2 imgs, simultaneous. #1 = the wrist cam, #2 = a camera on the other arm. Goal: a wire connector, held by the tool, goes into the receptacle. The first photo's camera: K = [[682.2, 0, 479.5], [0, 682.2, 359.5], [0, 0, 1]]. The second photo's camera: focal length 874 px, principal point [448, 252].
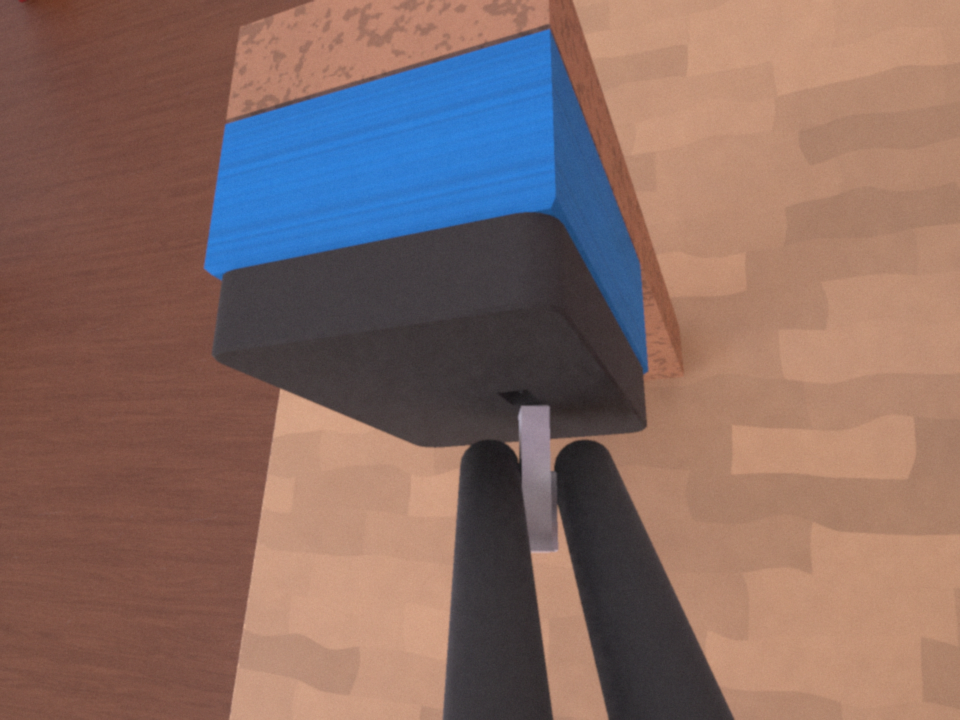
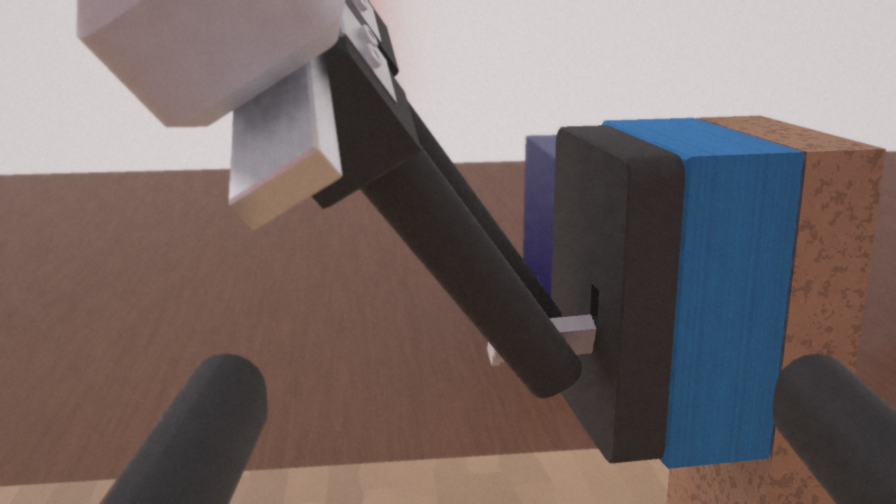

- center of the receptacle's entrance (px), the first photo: [519, 397]
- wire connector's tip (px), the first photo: [533, 409]
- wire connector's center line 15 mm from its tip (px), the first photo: [534, 484]
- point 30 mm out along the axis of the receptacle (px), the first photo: [521, 560]
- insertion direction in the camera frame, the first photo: [0.01, -0.95, 0.32]
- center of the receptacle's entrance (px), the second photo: [594, 303]
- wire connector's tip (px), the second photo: [592, 333]
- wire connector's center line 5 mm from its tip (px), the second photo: [574, 335]
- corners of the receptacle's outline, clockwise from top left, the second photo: [591, 283], [599, 290], [597, 324], [589, 316]
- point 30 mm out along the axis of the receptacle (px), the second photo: [483, 311]
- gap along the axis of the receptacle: 0.3 mm
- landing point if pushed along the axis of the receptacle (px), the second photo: [593, 333]
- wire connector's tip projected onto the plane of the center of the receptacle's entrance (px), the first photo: [533, 408]

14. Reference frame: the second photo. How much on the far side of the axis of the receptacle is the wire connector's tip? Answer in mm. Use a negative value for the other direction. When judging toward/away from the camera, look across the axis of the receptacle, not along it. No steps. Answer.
3.0

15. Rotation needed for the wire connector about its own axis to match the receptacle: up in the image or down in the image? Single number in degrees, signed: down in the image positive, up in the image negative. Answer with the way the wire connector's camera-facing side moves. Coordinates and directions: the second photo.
-22

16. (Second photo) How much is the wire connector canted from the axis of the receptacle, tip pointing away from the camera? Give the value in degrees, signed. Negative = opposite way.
-2

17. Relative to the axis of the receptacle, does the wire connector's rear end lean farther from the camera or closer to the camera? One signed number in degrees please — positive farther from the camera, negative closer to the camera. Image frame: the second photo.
2
